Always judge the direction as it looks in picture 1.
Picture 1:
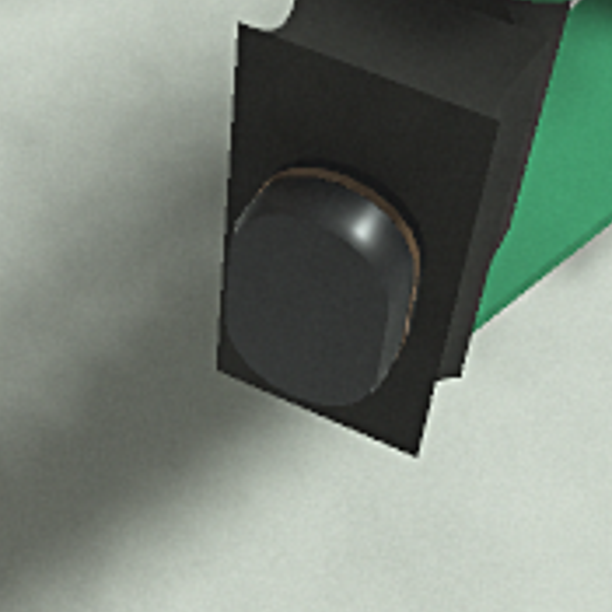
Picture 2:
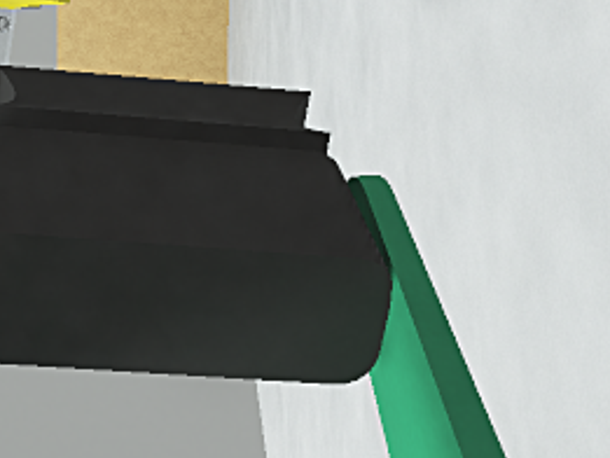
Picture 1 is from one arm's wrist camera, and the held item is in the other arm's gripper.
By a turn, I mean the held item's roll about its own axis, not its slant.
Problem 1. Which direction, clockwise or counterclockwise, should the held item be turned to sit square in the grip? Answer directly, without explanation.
clockwise
